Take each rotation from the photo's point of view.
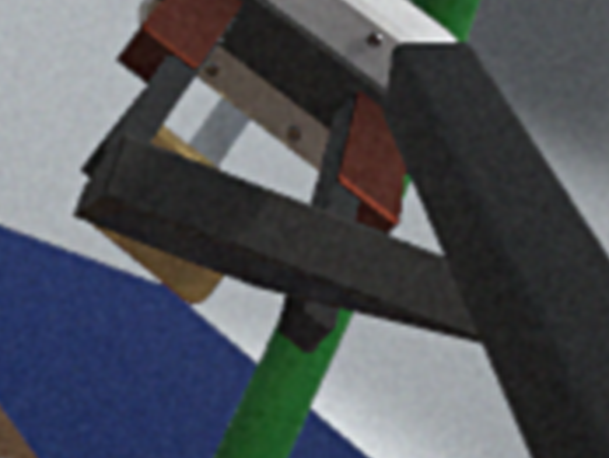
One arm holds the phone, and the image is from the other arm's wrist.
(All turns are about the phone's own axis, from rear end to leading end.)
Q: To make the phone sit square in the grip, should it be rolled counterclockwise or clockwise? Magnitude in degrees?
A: 17° clockwise
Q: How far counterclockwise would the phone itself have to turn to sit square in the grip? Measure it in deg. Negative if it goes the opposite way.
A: -17
